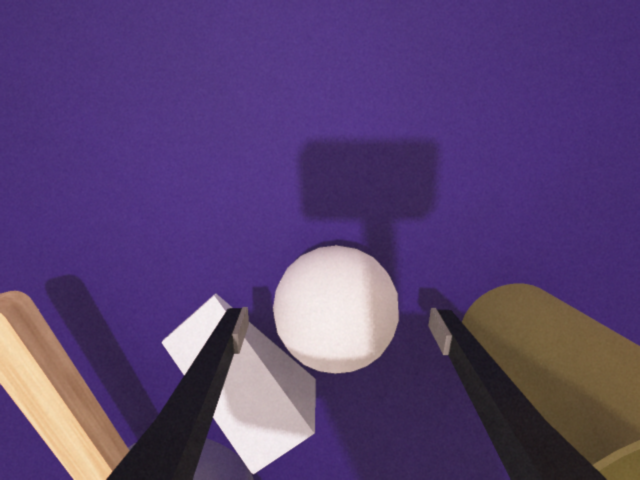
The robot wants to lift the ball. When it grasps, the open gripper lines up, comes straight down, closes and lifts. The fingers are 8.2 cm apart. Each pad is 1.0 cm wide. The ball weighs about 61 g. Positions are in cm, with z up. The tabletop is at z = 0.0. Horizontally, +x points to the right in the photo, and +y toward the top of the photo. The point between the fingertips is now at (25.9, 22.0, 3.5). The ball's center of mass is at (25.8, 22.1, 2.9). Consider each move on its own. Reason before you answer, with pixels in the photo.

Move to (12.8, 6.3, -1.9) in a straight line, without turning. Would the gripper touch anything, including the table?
Path of the gripper's tip: (339, 316) to (159, 451)
Height above the table: 3.5 cm to -1.9 cm
After 8.7 cm, a finger hits the wedge at (313, 403).
Answer: Yes

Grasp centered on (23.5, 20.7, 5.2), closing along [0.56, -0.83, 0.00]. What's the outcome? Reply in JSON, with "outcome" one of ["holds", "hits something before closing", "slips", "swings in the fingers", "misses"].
Open fingertips: (220, 295) and (337, 425)
Their height above the table: 5.2 cm
Way in: clear.
Between the pads: nothing. They close 0.5 cm short of it.
Answer: {"outcome": "misses"}
